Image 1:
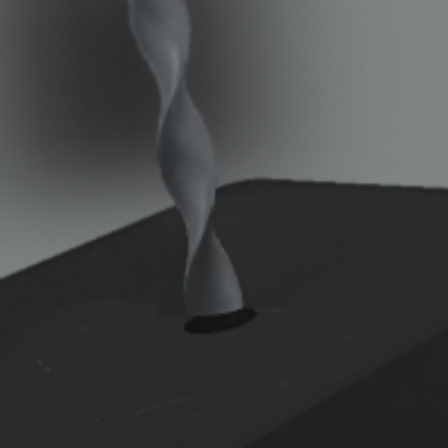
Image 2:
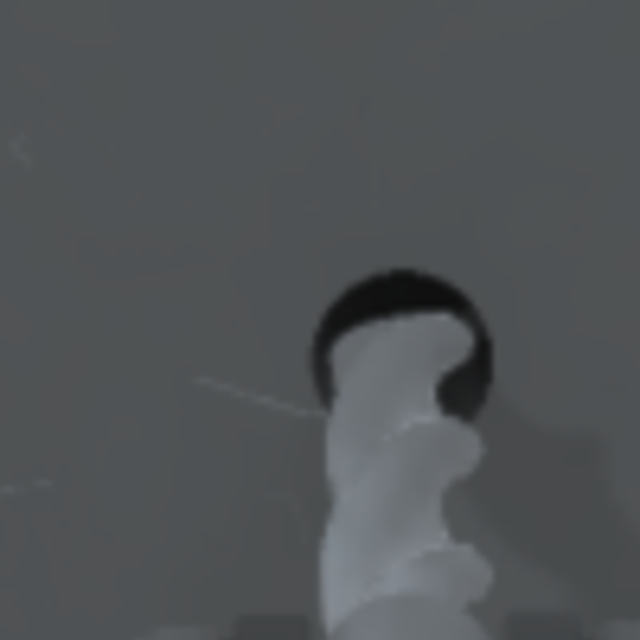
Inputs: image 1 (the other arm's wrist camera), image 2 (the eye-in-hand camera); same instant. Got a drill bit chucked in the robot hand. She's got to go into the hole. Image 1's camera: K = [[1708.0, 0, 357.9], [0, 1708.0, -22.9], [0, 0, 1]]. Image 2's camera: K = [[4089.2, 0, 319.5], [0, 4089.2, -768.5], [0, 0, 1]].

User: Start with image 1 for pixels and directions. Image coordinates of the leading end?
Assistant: (215, 310)
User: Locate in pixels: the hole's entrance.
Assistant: (220, 320)
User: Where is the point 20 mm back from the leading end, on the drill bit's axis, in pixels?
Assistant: (178, 119)
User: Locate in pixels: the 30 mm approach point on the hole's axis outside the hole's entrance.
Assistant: (165, 34)
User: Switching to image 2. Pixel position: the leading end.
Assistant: (402, 349)
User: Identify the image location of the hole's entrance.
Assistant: (402, 361)
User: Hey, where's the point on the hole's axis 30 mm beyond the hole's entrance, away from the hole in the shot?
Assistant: (407, 600)
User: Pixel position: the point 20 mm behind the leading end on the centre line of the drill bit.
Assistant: (404, 498)
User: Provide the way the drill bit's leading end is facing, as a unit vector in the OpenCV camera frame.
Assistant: [0.02, 0.01, 1.00]
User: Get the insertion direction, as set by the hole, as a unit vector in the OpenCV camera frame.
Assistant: [0.01, 0.01, 1.00]
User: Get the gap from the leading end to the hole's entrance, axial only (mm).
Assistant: 1.3
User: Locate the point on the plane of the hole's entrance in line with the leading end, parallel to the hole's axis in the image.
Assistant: (401, 341)
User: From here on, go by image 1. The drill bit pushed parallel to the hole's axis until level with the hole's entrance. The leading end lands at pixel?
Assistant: (217, 323)
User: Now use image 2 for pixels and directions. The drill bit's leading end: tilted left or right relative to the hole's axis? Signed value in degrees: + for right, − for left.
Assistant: 0.0
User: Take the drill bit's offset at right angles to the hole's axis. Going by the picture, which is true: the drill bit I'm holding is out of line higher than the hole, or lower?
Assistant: higher
